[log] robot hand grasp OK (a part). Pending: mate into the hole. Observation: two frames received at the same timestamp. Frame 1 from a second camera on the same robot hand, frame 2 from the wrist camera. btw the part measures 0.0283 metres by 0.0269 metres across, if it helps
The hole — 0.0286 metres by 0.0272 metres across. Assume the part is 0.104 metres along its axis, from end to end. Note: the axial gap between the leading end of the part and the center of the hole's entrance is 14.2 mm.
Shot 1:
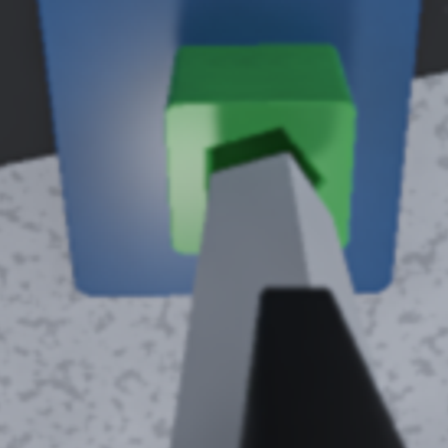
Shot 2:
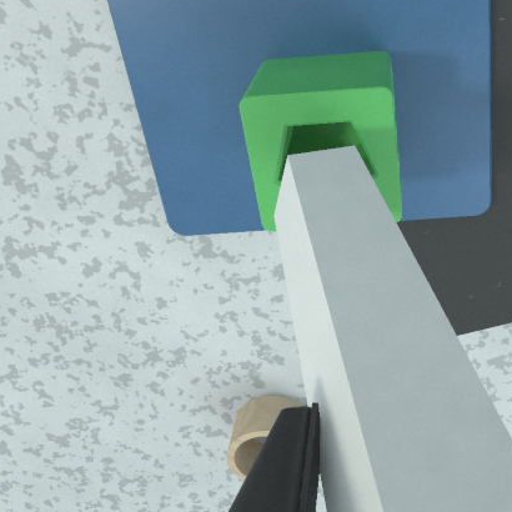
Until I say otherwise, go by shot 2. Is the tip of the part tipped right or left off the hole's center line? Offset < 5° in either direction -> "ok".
left

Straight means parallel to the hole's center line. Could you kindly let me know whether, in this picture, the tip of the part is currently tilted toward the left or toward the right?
The tip is tilted toward the left.

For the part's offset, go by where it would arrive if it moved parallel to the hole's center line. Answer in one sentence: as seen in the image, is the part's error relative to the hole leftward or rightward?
Its error is rightward.

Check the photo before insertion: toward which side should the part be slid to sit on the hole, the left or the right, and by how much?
The left, 1.5 mm

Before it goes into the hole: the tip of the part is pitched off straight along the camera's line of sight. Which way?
Away from the lens

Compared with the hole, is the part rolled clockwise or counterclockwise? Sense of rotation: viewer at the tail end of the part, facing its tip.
clockwise

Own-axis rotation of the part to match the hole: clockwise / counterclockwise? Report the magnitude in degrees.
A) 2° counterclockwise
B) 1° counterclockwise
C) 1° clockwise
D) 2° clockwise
A
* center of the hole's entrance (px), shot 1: (259, 181)
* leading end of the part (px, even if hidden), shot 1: (264, 212)
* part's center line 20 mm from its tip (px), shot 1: (266, 249)
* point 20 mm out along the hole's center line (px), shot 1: (262, 233)
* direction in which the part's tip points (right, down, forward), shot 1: [0.01, -0.18, 0.98]
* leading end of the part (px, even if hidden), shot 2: (324, 189)
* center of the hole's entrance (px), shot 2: (324, 163)
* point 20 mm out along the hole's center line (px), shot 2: (317, 199)
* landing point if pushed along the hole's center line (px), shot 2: (329, 165)
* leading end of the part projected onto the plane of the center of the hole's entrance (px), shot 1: (261, 176)

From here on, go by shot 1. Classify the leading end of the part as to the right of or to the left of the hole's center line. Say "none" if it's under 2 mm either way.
none

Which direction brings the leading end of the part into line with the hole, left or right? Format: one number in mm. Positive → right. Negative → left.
-0.6
